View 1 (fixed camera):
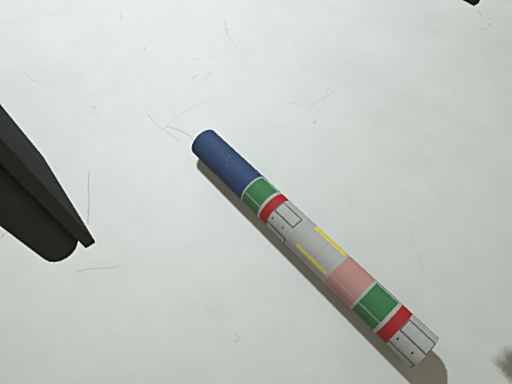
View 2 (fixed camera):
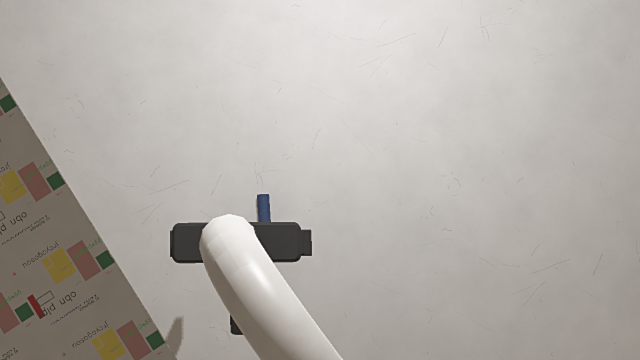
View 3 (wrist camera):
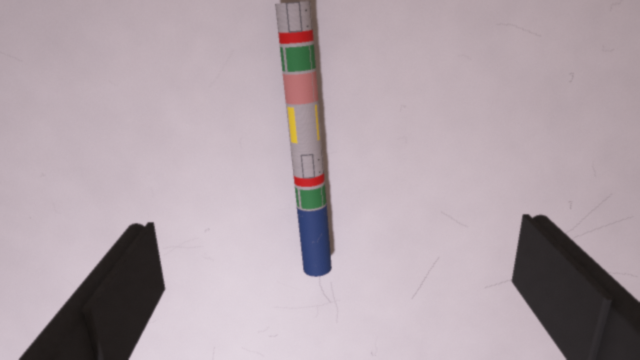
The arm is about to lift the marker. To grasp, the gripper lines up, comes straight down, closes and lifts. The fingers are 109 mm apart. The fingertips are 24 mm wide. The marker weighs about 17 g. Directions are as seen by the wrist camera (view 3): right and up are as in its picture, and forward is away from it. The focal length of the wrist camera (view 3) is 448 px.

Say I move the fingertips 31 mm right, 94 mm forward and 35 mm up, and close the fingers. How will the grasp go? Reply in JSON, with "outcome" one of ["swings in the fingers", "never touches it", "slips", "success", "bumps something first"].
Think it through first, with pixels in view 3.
Open fingertips: (284, 156) and (495, 152)
Their height above the table: 5 mm
Way in: clear.
The fingers overlap it by 11 mm from their tips.
Width at the pads: 15 mm
Once gripped, the pads press on it head-on.
Weight: about 17 g
Center of mass: (306, 151), 3 mm horizontally from the middle of where it's gripped
The pads can hold that.
Answer: {"outcome": "success"}
